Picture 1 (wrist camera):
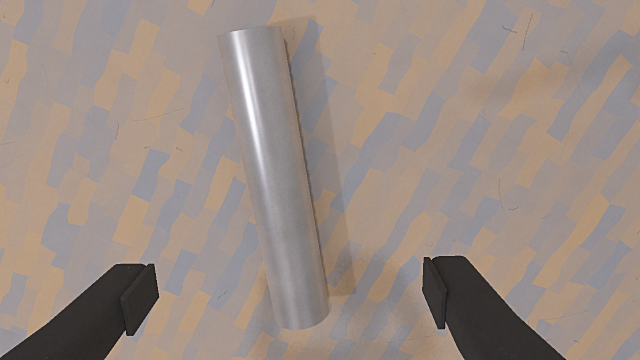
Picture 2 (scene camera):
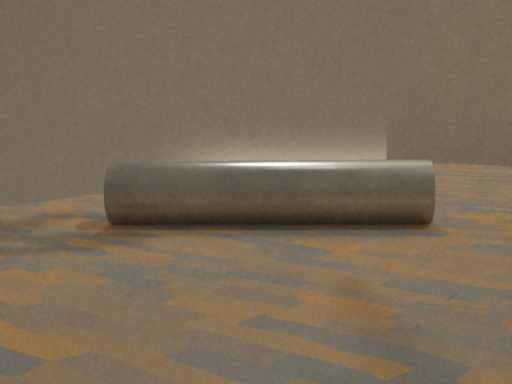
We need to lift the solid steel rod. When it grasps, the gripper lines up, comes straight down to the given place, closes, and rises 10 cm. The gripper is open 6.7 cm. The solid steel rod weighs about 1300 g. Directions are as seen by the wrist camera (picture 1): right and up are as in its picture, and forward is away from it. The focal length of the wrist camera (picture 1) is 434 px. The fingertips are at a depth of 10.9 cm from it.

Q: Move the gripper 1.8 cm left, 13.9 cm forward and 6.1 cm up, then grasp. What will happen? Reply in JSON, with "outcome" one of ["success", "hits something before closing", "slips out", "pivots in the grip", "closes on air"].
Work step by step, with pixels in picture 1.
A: Open fingertips: (217, 118) and (334, 115)
Their height above the table: 1.4 cm
Way in: clear.
The fingers overlap it by 2.2 cm from their tips.
Width at the pads: 3.6 cm
Once gripped, the pads press on it about 5° from head-on.
Weight: about 1300 g
Center of mass: (278, 185), 4.0 cm horizontally from the middle of where it's gripped
That's more twist than the pads can resist.
Answer: {"outcome": "pivots in the grip"}

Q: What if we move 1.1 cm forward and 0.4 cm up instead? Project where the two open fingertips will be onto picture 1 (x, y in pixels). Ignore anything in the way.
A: (171, 258) and (413, 252)

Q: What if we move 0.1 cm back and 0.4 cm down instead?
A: (156, 295) and (423, 289)

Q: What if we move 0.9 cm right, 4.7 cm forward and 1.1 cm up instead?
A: (230, 218) and (416, 213)

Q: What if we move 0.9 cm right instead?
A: (192, 280) and (457, 274)

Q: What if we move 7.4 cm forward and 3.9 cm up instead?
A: (222, 147) and (381, 143)

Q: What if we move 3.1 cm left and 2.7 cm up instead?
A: (35, 175) and (299, 167)

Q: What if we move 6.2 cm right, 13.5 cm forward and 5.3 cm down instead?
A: (357, 319) and (476, 316)

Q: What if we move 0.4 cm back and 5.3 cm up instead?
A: (151, 69) and (425, 60)
